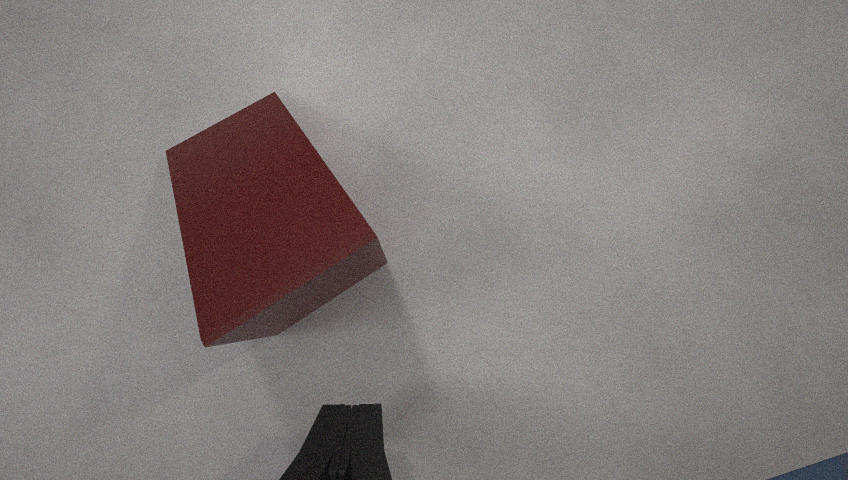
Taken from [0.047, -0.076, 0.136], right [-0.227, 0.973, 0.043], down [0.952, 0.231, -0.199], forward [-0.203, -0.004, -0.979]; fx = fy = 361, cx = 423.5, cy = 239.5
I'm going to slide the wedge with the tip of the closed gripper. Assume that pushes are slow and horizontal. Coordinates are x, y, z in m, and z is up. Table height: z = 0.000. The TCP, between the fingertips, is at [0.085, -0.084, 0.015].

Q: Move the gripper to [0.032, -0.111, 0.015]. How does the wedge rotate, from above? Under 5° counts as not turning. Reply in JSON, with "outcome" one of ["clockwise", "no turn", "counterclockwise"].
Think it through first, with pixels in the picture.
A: The push goes from [353, 429] to [315, 246].
In the picture, it goes mostly up.
The center of mass is at [278, 223].
The push's line passes right of the center of mass.
Pushing up, right of the center of mass, turns it counterclockwise.
Answer: {"outcome": "counterclockwise"}
